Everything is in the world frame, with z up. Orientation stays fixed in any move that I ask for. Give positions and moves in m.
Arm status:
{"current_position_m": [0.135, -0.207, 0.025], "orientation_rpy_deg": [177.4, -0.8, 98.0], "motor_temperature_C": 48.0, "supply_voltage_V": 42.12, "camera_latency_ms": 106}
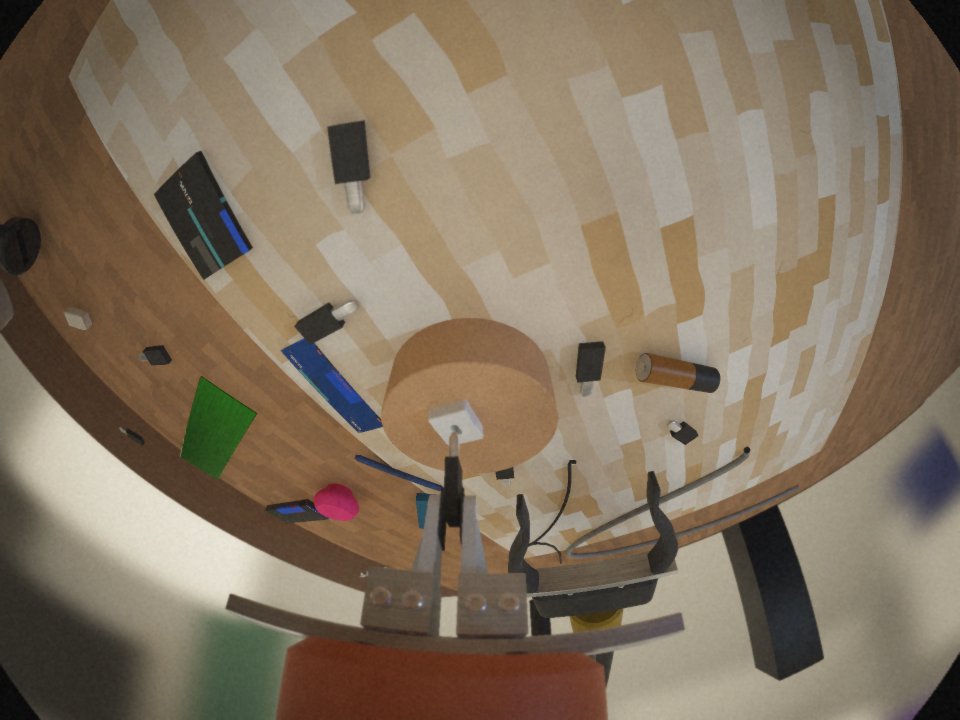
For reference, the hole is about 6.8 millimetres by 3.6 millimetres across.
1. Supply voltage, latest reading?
42.12 V
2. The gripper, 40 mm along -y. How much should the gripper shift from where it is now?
[0.000, -0.040, 0.000]
